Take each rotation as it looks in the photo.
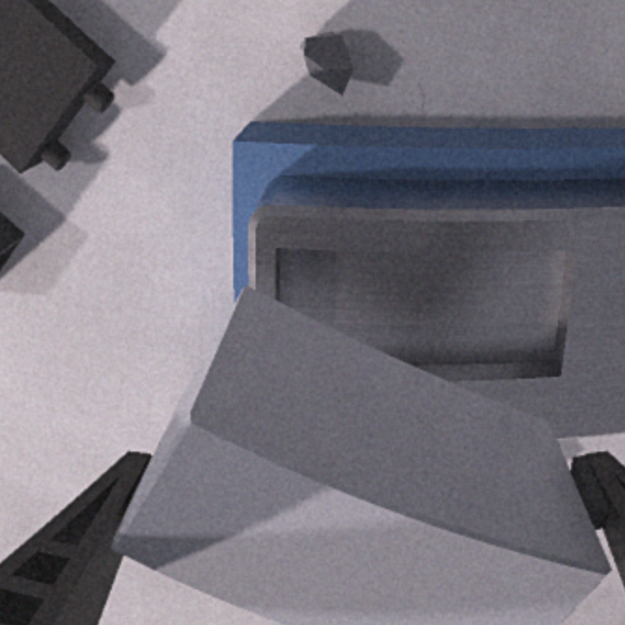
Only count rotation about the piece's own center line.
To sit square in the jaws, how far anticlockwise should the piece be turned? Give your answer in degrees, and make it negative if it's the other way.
28.7
